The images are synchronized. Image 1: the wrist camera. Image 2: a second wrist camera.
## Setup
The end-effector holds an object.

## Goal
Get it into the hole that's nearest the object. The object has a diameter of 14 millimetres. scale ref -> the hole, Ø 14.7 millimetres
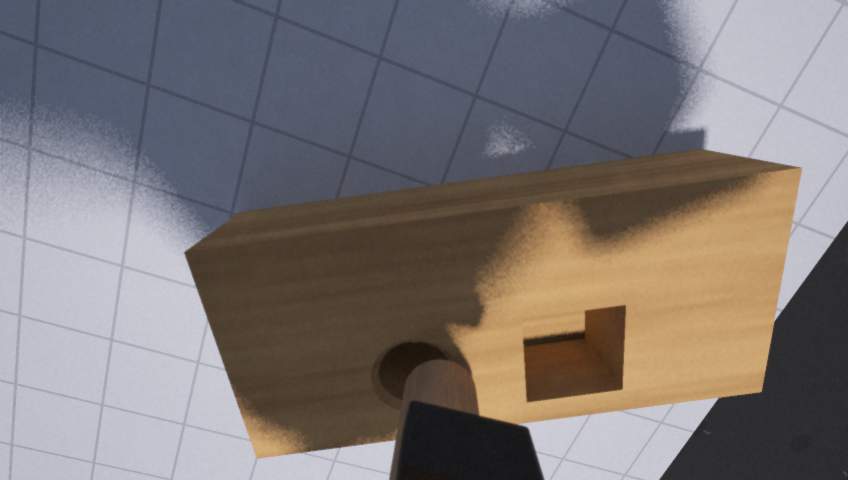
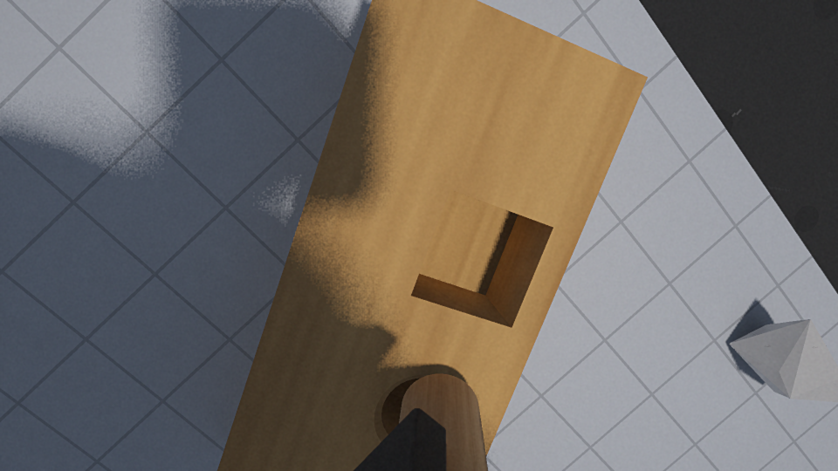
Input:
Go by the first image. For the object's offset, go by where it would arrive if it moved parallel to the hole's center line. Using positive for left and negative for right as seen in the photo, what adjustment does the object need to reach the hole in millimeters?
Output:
+4.7 mm
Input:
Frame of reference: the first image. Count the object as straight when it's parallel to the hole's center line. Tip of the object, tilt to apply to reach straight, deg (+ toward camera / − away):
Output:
8°
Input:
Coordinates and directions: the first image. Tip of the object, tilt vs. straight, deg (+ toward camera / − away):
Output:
-8°
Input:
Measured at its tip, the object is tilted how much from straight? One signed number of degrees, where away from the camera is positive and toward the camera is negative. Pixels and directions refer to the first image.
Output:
+8°
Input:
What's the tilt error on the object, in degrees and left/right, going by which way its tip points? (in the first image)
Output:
5° right
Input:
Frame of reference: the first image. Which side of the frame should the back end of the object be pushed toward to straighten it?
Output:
Right
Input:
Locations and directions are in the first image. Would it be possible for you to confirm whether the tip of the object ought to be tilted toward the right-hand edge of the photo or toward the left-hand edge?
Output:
It ought to be tilted toward the left-hand edge.
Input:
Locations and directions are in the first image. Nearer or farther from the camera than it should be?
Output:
farther
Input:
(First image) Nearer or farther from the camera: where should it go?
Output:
nearer
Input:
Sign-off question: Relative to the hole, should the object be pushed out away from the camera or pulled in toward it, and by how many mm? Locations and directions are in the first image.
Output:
In toward the camera, 1.3 mm
